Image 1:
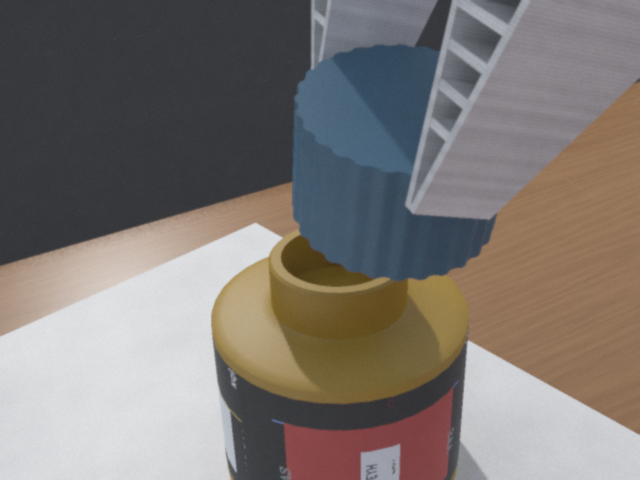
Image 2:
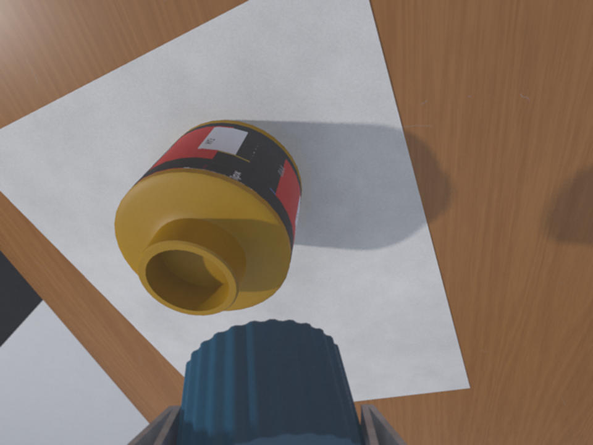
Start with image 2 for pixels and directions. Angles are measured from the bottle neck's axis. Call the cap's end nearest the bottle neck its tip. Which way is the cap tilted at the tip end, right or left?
Left
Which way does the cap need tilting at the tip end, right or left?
Right
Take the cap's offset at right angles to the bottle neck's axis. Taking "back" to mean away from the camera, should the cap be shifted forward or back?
back
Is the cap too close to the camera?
Yes.
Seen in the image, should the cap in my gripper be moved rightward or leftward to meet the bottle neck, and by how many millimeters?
Leftward, 30.4 mm
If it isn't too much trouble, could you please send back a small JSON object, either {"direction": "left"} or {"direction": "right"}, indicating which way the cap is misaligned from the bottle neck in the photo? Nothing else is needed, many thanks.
{"direction": "right"}
